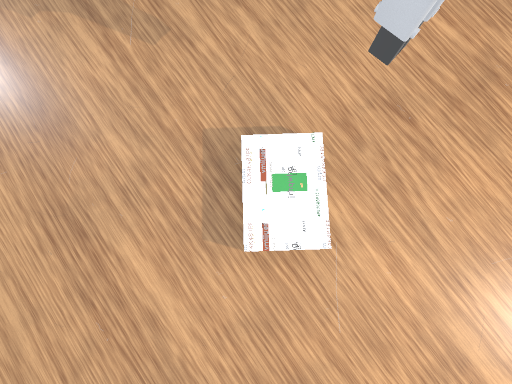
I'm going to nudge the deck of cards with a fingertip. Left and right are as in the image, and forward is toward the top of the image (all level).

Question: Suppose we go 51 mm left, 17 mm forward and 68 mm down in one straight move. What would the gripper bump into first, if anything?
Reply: Nothing
